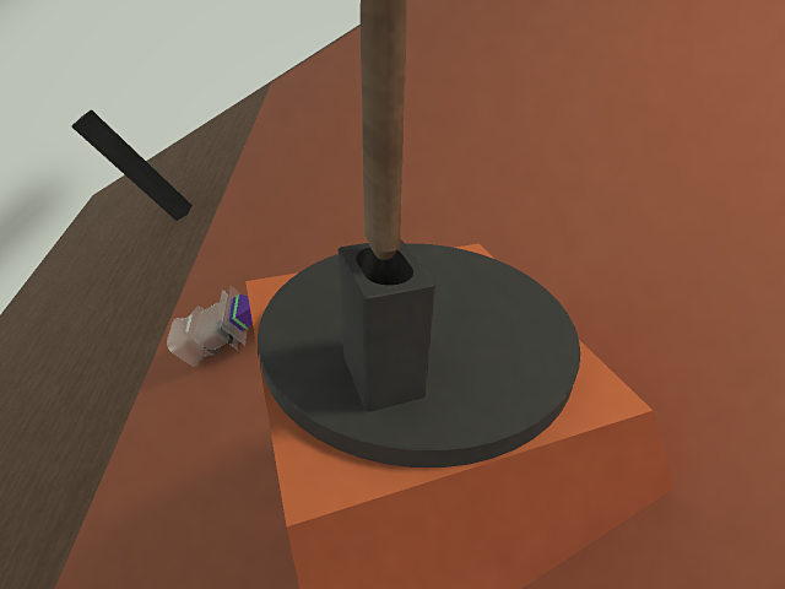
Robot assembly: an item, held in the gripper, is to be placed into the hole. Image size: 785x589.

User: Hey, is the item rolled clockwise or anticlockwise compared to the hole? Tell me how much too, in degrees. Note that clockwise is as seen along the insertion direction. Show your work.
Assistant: Across its leading end, its midline runs from [374, 253] to [389, 250]
Matched to the hole, that would run from [374, 253] to [389, 250]
So it's rolled about 0°
Final answer: 0°
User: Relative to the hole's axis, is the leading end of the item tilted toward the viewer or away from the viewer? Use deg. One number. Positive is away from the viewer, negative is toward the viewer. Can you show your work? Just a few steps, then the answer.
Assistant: If it were straight, the item would be seen about 60° from end-on
It's seen about 60° from end-on
Its tail end leans 60 - 60 = 0°
Final answer: 0
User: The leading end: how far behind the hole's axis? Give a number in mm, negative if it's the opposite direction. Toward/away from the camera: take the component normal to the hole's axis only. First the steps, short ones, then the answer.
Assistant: Leading end at [381, 251], hole at [384, 264]
Gap along the axis ≈ 2.6 mm
Pushed straight in, it lands at [381, 260]
Its miss has a component of 4.4 px away from the viewer
Scale that way ≈ 1.89 px/mm
Offset = 4.4 / 1.89 = 2.3 mm
Final answer: +2.3
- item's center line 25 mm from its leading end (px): [382, 161]
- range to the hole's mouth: 12.4 cm
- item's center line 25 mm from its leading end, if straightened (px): [382, 161]
